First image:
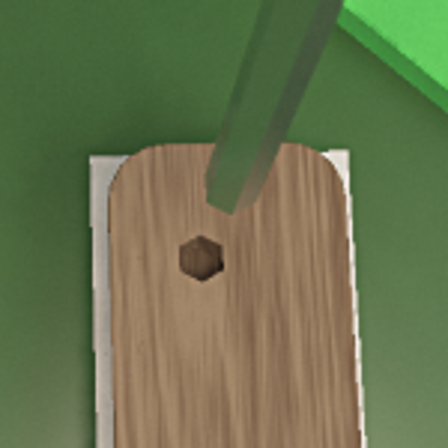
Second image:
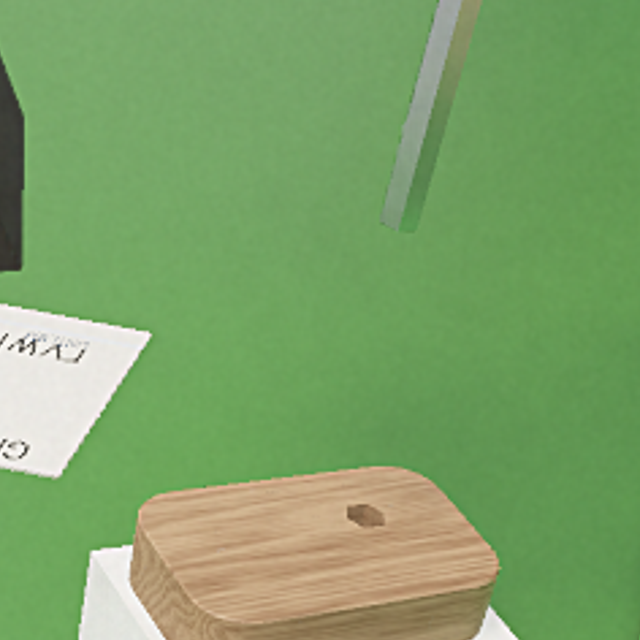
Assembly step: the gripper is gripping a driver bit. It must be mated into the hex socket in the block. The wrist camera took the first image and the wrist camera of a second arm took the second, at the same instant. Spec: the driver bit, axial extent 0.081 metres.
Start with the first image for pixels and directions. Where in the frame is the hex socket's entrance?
(201,258)
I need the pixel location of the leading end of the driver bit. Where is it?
(229,189)
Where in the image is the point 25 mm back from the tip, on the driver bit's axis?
(259,112)
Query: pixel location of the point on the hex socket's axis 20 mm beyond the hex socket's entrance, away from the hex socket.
(208,219)
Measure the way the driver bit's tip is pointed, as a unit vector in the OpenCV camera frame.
[-0.09, 0.23, 0.97]
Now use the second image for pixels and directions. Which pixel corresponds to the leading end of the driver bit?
(397,223)
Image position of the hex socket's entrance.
(365,515)
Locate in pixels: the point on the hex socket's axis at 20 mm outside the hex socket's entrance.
(389,419)
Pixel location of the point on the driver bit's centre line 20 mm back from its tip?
(430,105)
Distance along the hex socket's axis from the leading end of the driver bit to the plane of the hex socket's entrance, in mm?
57.2 mm
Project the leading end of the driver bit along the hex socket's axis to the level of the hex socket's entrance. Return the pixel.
(327,522)
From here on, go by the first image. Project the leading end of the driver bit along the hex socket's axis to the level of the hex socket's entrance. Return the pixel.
(205,308)
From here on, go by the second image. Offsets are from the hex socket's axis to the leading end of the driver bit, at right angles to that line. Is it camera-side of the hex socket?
Yes.
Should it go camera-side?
No.
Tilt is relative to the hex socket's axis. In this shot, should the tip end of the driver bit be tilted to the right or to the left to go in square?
It should be tilted to the right.
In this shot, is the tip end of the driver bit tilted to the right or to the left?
It's tilted to the left.
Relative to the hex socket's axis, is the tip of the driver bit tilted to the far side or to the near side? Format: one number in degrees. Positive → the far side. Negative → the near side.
+3
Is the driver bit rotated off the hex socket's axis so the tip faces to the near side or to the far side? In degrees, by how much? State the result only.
3° to the far side
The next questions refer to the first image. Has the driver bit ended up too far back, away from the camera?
No
